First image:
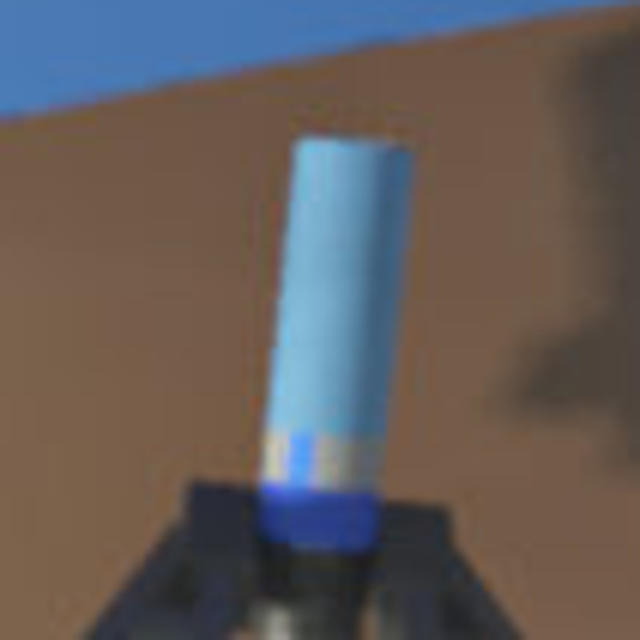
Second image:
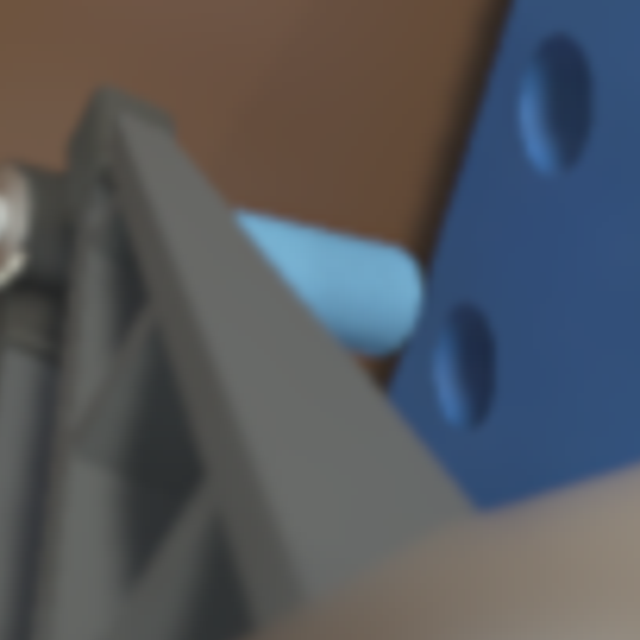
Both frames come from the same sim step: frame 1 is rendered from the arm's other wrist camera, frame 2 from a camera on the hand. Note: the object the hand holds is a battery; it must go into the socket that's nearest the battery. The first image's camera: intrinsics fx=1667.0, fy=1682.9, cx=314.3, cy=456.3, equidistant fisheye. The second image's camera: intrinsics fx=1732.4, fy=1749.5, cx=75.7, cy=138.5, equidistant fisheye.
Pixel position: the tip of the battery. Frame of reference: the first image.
(357, 145)

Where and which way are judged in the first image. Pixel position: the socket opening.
(394, 41)

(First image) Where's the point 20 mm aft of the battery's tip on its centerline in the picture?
(333, 370)

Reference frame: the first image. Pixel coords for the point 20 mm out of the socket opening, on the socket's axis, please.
(435, 269)

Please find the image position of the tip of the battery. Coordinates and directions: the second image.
(385, 302)

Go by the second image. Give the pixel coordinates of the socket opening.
(465, 367)

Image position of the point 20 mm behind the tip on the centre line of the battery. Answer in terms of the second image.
(224, 268)

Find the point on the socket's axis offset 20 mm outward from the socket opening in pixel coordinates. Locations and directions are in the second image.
(279, 370)

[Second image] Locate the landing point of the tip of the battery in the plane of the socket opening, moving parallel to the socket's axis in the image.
(461, 301)

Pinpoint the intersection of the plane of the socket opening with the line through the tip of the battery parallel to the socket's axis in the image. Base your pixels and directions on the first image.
(339, 51)

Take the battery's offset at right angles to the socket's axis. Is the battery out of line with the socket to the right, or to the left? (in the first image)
left

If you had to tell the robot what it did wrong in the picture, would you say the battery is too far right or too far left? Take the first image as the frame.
I'd say it's too far left.

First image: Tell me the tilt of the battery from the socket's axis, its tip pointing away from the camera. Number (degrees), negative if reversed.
10

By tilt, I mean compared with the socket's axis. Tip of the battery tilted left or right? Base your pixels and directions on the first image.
Right

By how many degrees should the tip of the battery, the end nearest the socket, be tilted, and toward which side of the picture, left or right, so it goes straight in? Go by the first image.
16° to the left

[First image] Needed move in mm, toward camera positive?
4.4 mm
